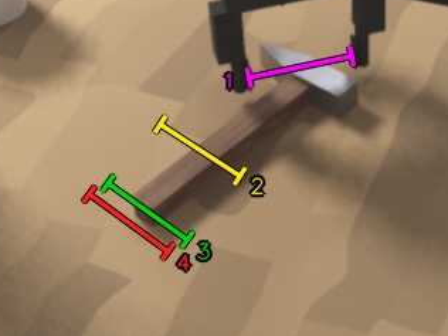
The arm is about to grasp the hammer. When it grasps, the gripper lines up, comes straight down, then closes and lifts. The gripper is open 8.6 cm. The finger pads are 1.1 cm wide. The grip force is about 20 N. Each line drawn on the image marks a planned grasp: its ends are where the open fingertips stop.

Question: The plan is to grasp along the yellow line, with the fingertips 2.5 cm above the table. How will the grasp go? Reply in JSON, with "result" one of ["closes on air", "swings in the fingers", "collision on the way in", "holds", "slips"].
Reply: {"result": "closes on air"}
